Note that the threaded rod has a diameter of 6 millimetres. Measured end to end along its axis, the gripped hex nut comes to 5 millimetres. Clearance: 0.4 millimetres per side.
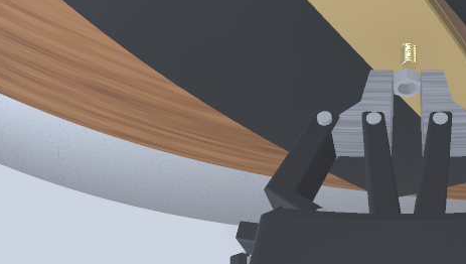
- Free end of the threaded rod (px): (408, 66)
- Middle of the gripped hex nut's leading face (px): (406, 77)
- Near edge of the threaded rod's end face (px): (408, 60)
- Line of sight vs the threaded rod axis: 46°
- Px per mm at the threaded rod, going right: 2.6
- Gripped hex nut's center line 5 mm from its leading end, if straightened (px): (406, 88)
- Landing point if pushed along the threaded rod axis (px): (406, 64)

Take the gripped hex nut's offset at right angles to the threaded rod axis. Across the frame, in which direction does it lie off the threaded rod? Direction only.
left

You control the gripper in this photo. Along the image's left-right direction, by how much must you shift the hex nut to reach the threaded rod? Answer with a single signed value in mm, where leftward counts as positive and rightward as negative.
-1 mm
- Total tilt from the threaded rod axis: 4°
